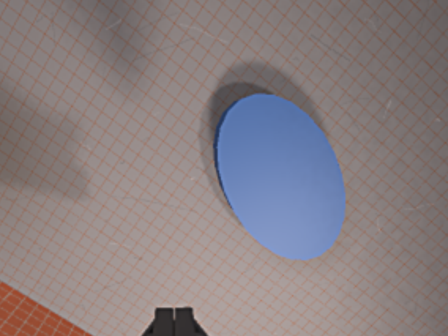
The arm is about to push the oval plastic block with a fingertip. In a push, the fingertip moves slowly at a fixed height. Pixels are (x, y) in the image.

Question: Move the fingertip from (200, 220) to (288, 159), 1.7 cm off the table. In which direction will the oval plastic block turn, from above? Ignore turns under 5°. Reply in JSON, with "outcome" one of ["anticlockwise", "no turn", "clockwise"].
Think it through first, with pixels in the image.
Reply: In the image, it goes mostly right.
The center of mass is at (277, 180).
The push's line passes above the center of mass.
Pushing right, above the center of mass, turns it clockwise.
Answer: {"outcome": "clockwise"}
